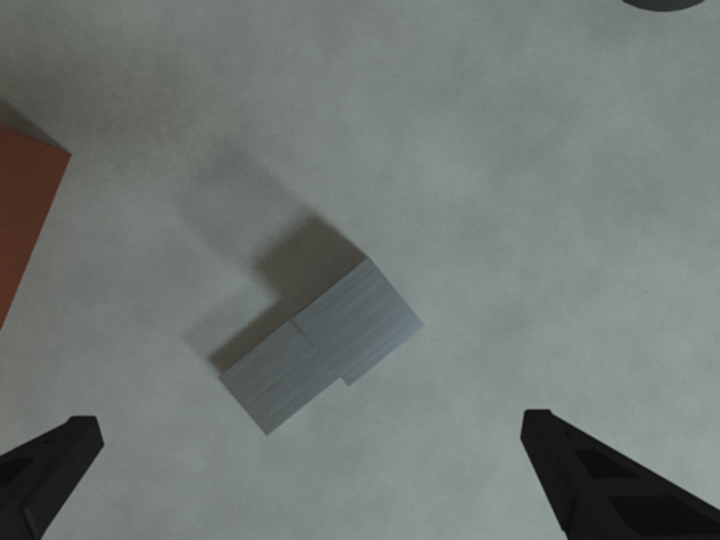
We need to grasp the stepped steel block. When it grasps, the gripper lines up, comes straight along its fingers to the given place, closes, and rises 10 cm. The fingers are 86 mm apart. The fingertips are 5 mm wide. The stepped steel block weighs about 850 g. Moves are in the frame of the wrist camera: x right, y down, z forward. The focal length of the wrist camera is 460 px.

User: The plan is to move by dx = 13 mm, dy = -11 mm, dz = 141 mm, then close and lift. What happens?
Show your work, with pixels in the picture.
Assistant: Open fingertips: [283, 312] and [450, 309]
Their height above the table: 14 mm
Way in: clear.
The fingers overlap it by 34 mm from their tips.
Width at the pads: 62 mm
Once gripped, the pads press on it about 25° from head-on.
Weight: about 850 g
Center of mass: [336, 331]
The pads can hold that.
Answer: It's held firmly, and lifts cleanly.
